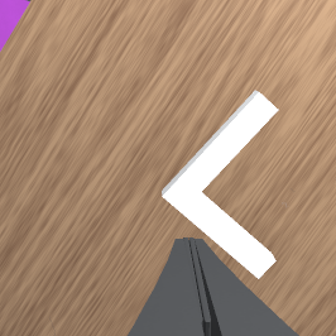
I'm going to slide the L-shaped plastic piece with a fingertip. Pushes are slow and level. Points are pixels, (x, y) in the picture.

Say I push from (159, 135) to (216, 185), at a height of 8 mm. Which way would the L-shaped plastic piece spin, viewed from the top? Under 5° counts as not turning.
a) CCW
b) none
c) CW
b
